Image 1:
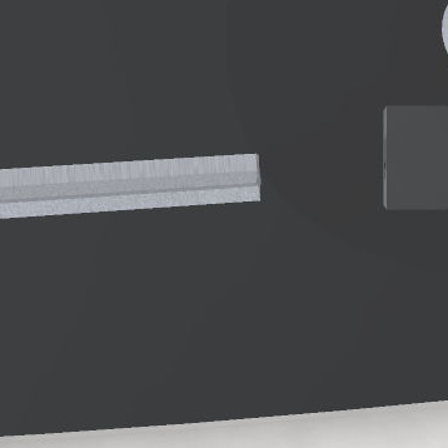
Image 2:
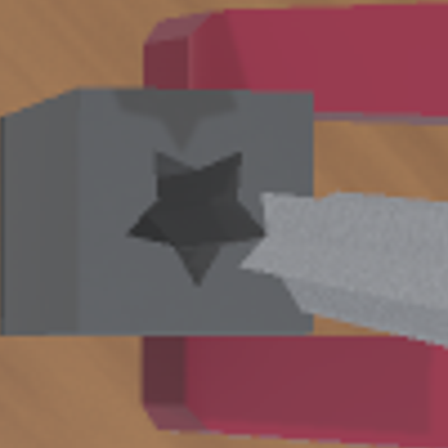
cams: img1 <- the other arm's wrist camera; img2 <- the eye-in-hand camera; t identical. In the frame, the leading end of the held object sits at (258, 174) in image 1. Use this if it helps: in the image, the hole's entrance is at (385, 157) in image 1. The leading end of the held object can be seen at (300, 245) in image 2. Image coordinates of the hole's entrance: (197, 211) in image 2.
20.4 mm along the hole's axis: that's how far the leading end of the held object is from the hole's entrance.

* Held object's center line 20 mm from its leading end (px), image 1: (128, 183)
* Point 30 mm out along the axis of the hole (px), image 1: (198, 157)
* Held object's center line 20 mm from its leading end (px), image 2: (379, 258)
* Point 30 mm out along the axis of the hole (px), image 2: (299, 194)
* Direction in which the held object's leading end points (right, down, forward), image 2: [-0.32, -0.04, 0.94]
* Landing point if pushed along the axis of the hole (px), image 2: (232, 253)
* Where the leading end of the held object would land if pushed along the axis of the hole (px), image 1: (385, 174)
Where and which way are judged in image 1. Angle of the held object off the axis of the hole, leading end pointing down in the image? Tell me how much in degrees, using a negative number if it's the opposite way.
-3.7
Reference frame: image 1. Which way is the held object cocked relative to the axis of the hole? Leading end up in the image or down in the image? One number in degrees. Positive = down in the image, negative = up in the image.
-3.7
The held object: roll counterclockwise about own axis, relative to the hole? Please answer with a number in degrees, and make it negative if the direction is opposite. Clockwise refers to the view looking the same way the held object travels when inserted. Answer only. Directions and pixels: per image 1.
+1.7
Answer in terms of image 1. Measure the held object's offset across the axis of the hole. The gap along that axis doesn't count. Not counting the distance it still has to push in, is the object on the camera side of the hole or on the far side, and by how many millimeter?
On the camera side, 2.4 mm.
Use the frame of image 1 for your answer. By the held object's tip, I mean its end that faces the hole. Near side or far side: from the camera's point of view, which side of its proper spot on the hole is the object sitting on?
Near side
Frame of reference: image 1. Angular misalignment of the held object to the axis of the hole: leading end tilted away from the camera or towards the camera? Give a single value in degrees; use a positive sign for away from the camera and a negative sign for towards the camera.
-0.1
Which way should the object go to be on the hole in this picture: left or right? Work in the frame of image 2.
left
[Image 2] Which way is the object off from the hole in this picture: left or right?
right
